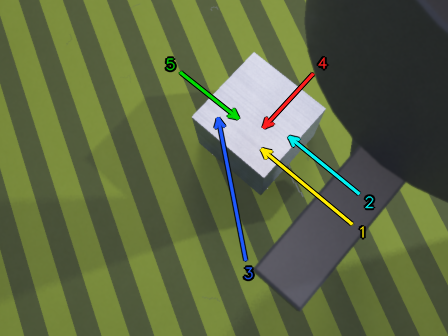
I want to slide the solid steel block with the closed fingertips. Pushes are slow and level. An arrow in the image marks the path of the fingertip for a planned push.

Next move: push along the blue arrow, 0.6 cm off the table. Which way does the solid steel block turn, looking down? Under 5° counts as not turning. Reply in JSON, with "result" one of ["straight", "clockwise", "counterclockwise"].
{"result": "clockwise"}
